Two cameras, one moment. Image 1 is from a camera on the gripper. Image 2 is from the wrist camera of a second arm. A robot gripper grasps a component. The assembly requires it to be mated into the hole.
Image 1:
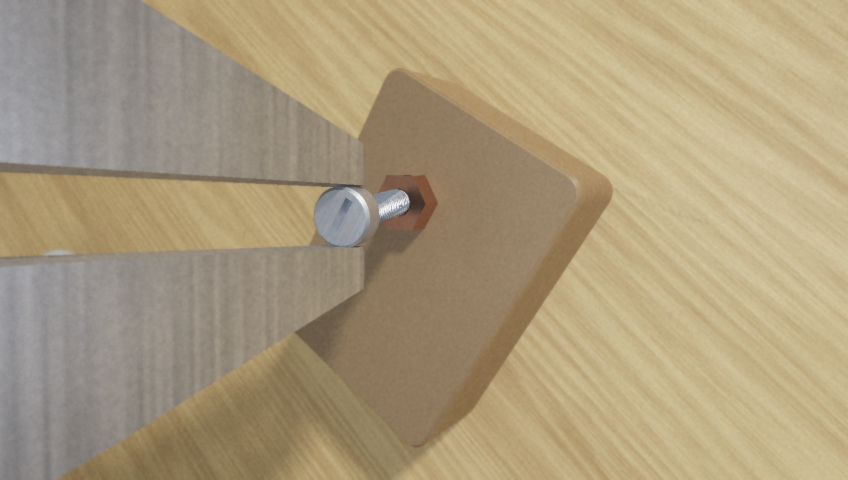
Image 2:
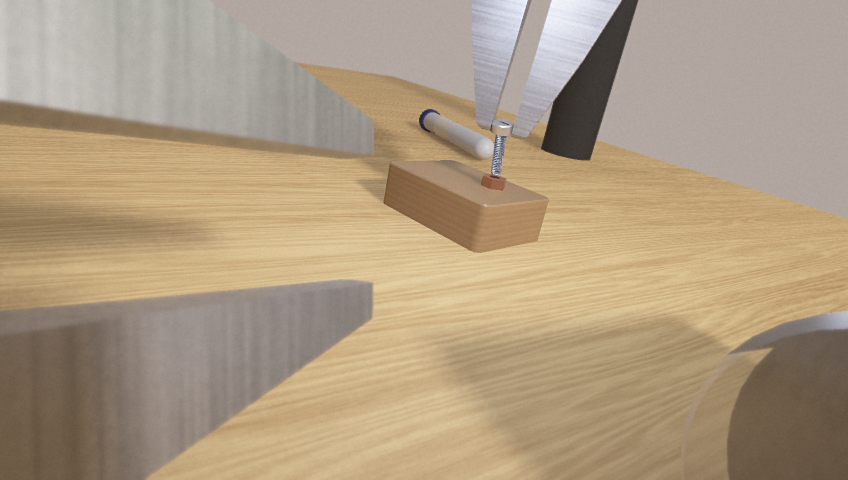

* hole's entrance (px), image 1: [399, 202]
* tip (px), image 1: [397, 202]
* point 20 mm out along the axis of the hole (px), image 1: [329, 206]
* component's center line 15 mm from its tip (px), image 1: [364, 211]
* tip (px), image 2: [495, 173]
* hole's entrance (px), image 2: [494, 177]
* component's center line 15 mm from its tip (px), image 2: [500, 142]
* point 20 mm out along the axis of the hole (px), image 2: [505, 134]
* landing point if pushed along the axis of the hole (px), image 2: [494, 177]
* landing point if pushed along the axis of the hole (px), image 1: [404, 201]

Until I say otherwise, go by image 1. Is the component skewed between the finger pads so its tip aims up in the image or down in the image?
up

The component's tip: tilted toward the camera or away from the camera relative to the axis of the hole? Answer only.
away

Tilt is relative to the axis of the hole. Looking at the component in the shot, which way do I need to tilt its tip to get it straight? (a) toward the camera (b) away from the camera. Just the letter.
a

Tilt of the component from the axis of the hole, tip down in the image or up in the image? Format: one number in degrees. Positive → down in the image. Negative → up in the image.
-5

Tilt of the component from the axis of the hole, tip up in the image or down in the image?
up

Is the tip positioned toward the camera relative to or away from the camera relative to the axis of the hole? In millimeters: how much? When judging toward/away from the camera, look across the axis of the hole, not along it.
toward, 1.2 mm

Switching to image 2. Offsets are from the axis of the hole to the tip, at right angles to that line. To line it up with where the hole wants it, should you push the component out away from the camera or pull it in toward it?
Push out
